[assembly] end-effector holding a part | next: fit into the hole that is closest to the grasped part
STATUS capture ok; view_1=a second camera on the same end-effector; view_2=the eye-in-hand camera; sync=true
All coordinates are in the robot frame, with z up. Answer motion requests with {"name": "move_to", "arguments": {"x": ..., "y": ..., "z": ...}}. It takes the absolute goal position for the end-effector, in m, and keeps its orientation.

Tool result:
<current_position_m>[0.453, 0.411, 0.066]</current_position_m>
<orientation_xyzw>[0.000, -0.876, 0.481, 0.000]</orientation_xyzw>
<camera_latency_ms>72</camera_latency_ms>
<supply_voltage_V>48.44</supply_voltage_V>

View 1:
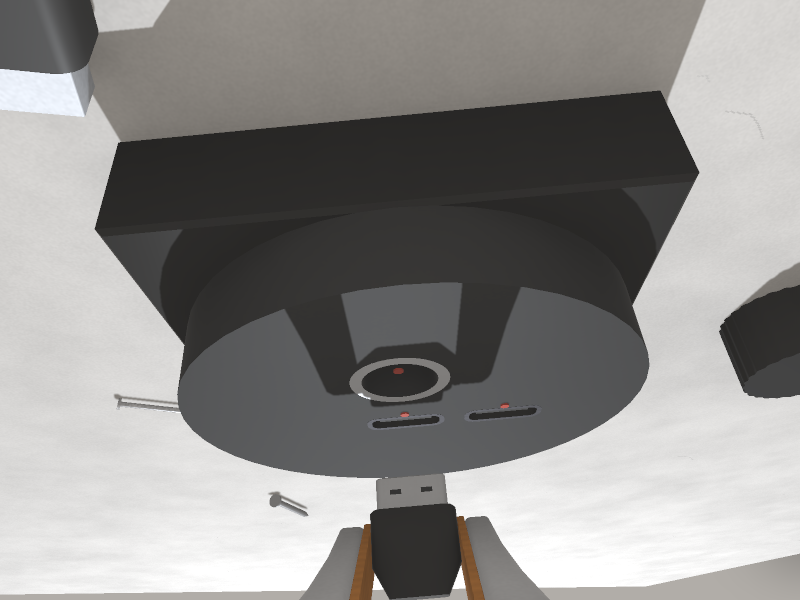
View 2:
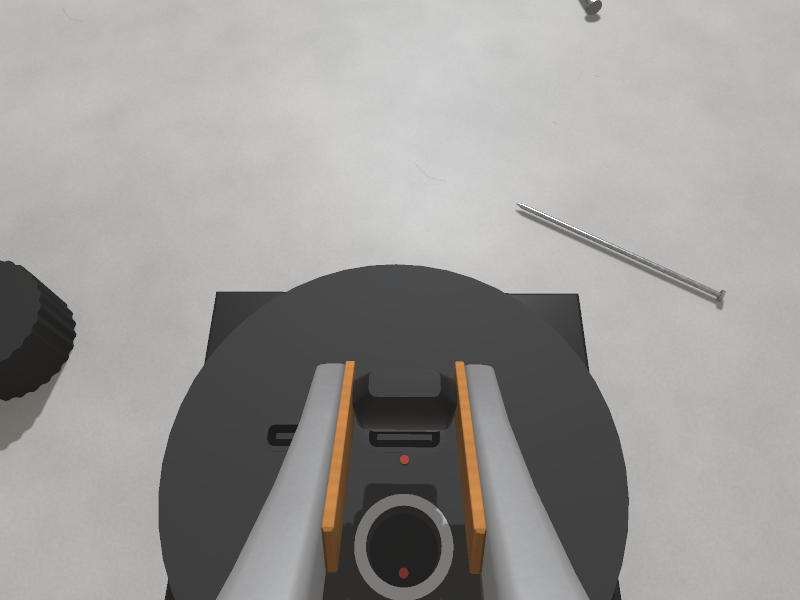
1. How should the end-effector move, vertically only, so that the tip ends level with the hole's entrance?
{"name": "move_to", "arguments": {"x": 0.453, "y": 0.411, "z": 0.053}}
